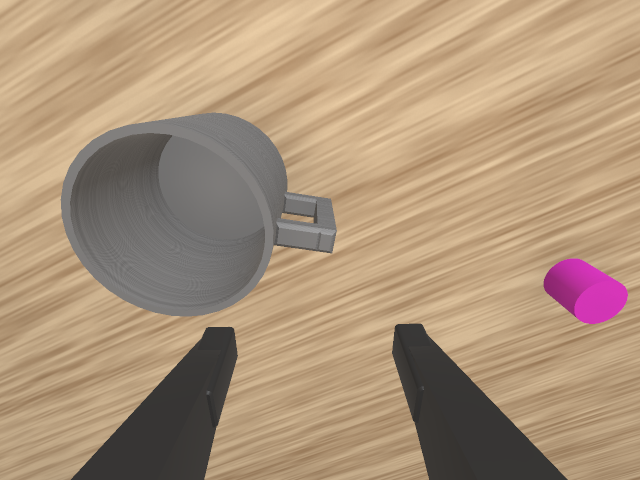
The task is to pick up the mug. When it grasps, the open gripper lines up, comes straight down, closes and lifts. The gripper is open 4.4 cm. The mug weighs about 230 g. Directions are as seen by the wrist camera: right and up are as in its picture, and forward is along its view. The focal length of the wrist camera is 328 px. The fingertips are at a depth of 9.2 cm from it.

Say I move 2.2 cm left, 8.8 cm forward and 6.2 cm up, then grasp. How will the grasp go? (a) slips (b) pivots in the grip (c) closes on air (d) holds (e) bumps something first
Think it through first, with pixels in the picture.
Open fingertips: (238, 179) and (318, 178)
Their height above the table: 3.3 cm
Way in: clear.
The fingers overlap it by 5.3 cm from their tips.
Width at the pads: 0.9 cm
Once gripped, the pads press on it head-on.
Weight: about 230 g
Center of mass: (216, 199), 3.6 cm horizontally from the middle of where it's gripped
The pads can hold that.
Answer: d

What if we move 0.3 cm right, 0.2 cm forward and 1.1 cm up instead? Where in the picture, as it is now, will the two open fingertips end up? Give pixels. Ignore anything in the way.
(248, 299) and (402, 297)

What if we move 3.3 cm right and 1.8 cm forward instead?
(349, 325) and (480, 323)

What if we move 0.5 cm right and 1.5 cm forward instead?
(263, 327) and (398, 325)

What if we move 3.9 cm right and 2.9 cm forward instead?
(362, 317) and (480, 315)

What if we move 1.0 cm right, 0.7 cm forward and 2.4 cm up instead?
(274, 254) and (420, 252)

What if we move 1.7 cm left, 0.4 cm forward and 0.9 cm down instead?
(181, 369) and (332, 366)

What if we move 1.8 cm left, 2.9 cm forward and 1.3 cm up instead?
(206, 282) and (325, 281)
